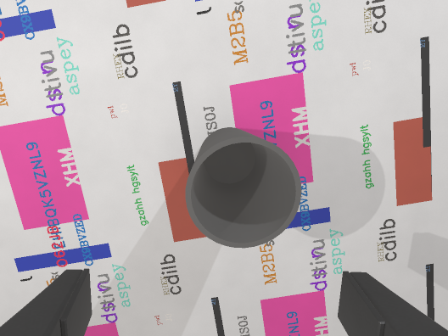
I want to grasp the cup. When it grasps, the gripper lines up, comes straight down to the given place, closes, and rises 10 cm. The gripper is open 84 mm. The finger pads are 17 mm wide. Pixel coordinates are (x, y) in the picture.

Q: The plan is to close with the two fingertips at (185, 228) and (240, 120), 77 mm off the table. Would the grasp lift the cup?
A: Yes
